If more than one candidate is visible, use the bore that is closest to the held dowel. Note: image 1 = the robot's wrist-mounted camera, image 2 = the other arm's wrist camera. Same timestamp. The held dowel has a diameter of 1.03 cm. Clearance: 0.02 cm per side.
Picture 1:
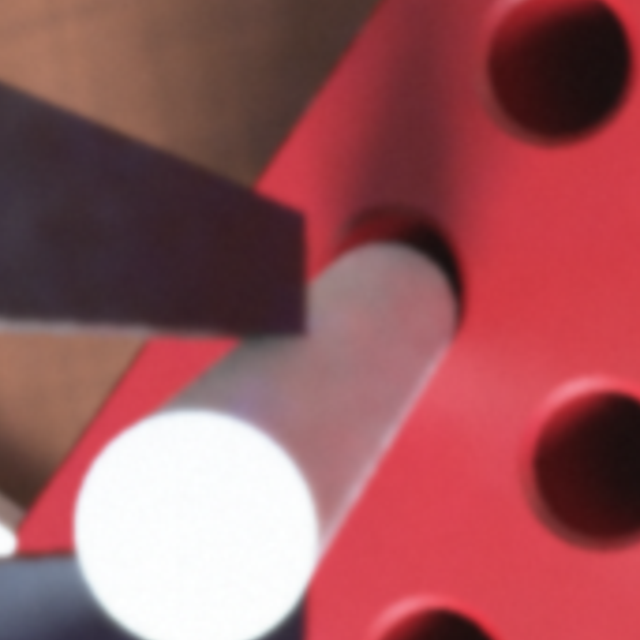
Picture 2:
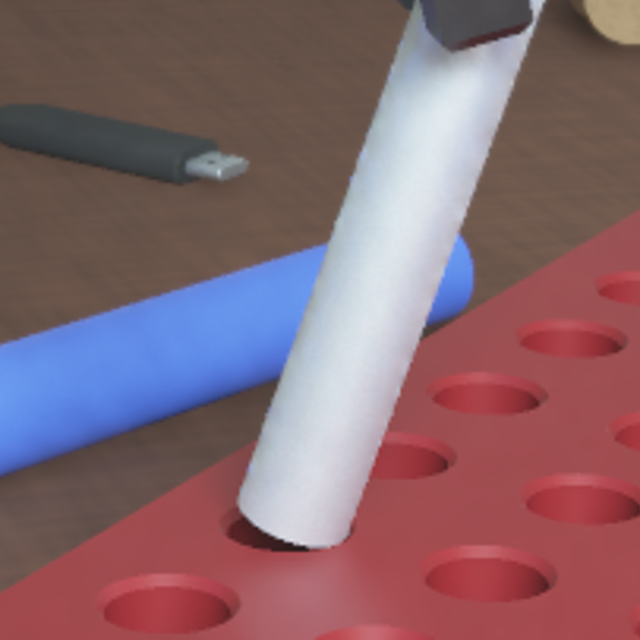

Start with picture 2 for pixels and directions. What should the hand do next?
Swing the held dowel's back end 17° left and 5° away from the camera, pivoting on its tip. Move the held dowel 1.9 mm away from the camera. Then guide it straight in.
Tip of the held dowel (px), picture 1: (383, 315)
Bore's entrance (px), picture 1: (389, 289)
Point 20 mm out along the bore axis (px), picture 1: (275, 285)
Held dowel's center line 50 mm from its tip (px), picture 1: (281, 433)
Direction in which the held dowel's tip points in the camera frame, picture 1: [0.17, -0.17, 0.97]
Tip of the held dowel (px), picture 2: (292, 515)
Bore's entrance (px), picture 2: (287, 524)
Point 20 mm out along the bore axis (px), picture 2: (293, 311)
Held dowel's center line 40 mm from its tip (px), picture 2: (438, 114)
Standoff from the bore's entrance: 1.7 mm
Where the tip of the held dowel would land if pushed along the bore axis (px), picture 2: (292, 533)
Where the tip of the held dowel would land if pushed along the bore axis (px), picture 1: (392, 316)
